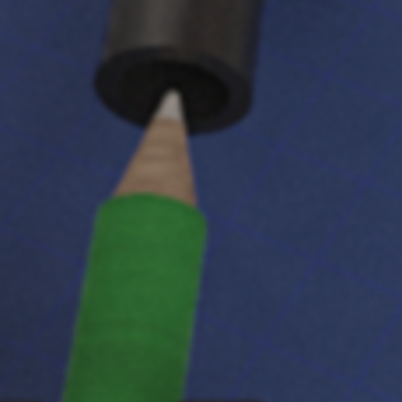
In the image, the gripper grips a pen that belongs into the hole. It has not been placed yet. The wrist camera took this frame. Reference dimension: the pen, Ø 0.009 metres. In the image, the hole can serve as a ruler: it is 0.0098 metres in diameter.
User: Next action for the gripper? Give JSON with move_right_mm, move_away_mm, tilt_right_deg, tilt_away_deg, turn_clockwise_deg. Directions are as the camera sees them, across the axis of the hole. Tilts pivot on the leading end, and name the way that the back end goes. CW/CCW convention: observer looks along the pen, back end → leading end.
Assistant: {"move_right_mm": 0.1, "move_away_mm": -0.3, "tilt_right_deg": 0, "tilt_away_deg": 0, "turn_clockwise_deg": 0}

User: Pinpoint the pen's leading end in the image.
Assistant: (172, 95)

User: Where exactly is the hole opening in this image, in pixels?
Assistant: (174, 92)

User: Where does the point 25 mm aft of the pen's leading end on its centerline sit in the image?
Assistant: (130, 354)

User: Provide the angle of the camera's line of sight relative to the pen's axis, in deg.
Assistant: 56°

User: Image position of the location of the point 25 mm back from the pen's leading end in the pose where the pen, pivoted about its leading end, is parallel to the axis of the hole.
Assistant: (132, 354)

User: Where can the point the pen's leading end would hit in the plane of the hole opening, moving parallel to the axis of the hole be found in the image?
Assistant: (172, 94)
